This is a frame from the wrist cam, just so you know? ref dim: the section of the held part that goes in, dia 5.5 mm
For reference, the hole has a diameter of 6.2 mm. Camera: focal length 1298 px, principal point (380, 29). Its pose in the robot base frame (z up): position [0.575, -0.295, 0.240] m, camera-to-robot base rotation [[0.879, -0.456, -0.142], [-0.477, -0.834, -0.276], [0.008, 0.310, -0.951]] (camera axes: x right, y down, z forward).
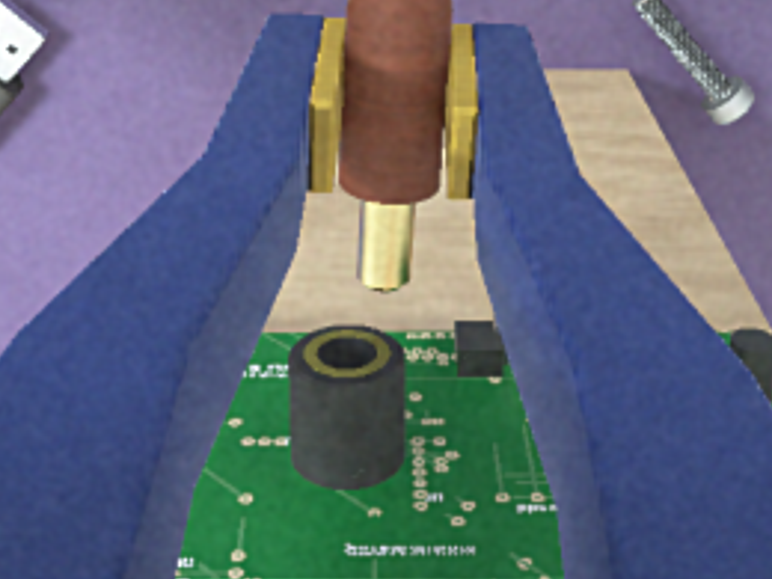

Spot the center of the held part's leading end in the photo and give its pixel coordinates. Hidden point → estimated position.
(383, 282)
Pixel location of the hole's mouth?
(347, 353)
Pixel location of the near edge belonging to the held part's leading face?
(383, 292)
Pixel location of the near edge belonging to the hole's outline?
(346, 370)
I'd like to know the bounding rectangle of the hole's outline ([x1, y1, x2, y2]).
[316, 337, 377, 370]
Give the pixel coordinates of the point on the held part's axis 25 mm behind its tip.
(397, 47)
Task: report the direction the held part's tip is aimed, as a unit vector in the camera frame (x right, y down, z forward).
[-0.05, 0.95, 0.31]
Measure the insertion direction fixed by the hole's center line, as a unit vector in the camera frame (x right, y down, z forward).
[0.00, 0.95, 0.31]
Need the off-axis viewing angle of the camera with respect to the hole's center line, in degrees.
57.9 degrees
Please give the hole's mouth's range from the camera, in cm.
13.7 cm
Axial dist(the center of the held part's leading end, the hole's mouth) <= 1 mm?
No
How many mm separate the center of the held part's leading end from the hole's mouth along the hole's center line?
7.7 mm
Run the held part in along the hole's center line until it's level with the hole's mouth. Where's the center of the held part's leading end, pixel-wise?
(383, 349)
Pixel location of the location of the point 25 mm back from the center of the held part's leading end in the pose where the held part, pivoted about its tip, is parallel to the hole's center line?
(383, 47)
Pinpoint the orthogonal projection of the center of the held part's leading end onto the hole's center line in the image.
(346, 285)
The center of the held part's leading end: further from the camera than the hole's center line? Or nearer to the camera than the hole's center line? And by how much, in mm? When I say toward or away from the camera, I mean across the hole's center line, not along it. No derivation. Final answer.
Further, 0.6 mm
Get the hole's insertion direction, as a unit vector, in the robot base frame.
[-0.48, -0.88, 0.00]
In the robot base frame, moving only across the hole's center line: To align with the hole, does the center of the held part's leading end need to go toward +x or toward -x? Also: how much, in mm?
-x, 3.2 mm
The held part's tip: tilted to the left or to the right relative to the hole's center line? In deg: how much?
Left, 3.0 degrees
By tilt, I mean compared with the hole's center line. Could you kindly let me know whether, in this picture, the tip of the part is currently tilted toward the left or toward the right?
The tip is tilted toward the left.
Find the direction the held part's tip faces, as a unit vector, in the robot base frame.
[-0.52, -0.85, 0.00]
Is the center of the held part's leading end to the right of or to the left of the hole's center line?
Right
